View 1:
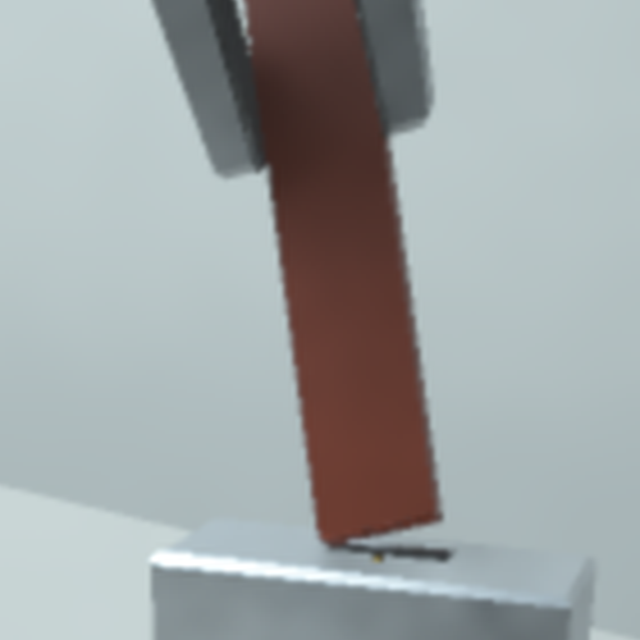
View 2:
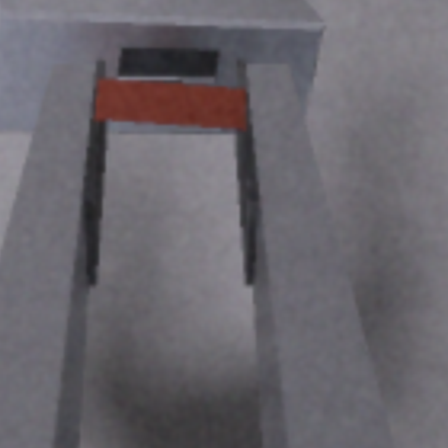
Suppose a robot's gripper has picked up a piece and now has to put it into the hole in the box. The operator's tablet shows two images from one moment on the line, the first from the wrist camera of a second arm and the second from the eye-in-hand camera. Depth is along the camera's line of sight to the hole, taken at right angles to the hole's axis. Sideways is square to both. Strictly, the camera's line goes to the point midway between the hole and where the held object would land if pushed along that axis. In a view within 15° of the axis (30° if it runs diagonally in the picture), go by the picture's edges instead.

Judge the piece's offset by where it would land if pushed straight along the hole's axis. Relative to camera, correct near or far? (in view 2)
Near

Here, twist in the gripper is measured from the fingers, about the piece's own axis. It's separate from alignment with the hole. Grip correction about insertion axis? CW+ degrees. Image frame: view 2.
-4°

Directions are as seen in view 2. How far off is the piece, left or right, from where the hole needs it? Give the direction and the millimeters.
3.2 mm left

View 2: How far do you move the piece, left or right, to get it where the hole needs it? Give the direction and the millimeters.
3.2 mm right

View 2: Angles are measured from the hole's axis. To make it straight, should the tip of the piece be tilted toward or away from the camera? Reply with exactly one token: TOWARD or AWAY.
TOWARD
